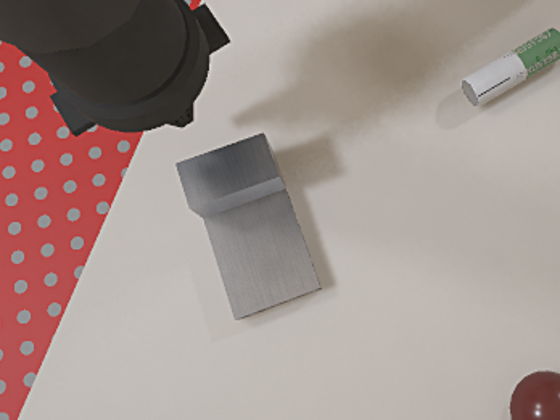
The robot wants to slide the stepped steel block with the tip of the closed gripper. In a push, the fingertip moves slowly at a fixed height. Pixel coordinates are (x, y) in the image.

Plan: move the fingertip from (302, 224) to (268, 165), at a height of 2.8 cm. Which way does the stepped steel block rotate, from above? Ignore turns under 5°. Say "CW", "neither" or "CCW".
CCW
